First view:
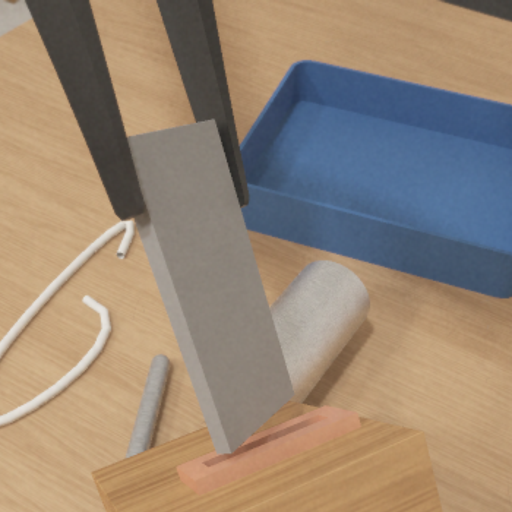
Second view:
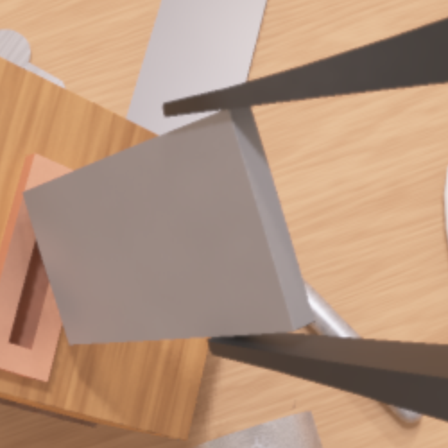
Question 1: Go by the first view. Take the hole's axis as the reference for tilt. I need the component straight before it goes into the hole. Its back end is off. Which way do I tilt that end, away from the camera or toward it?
Away from the camera.
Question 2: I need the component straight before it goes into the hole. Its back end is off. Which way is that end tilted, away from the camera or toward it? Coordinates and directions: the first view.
Toward the camera.
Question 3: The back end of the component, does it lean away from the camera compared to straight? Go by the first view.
No
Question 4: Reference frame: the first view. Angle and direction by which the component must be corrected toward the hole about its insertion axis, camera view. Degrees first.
34° clockwise
